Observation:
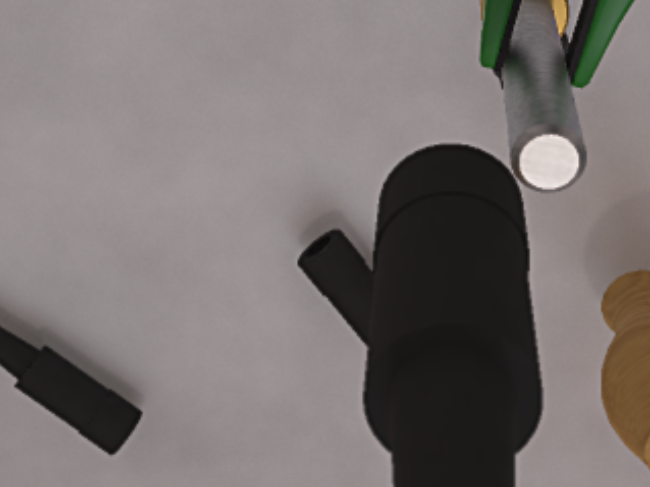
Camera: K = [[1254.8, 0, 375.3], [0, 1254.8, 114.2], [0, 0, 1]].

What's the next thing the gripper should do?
Move the gripped component 13 mm to the right and 4 mm nearer to the camera. Then guide it straight on.
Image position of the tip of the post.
(549, 162)
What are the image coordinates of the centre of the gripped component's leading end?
(450, 208)
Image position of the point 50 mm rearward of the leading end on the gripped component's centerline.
(453, 445)
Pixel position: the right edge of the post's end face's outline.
(578, 160)
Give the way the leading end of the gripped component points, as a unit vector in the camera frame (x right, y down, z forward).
[0.05, -0.38, 0.93]
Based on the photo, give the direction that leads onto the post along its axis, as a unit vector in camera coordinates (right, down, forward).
[0.06, -0.38, 0.92]
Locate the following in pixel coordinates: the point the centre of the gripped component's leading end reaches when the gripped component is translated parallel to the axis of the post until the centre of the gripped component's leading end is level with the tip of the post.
(450, 198)
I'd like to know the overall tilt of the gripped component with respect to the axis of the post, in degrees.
1 deg
